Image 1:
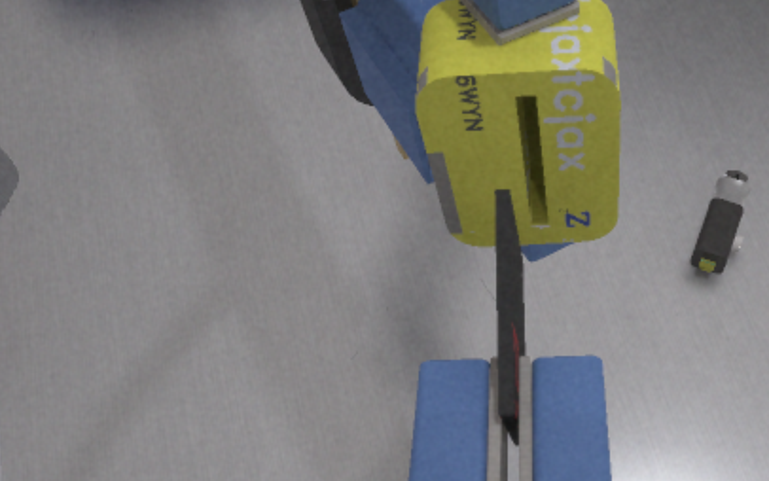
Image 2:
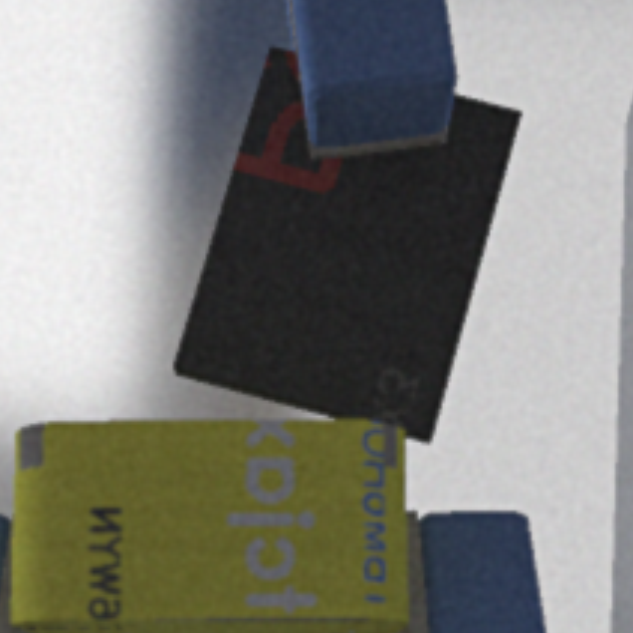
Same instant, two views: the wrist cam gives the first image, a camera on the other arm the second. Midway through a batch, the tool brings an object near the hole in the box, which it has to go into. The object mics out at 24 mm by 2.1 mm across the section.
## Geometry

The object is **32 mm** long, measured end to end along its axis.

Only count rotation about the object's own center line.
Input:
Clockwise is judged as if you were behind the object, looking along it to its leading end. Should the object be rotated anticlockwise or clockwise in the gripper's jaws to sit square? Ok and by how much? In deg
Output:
1 deg clockwise
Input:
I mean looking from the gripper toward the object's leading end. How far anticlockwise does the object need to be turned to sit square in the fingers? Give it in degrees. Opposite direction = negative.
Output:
-1
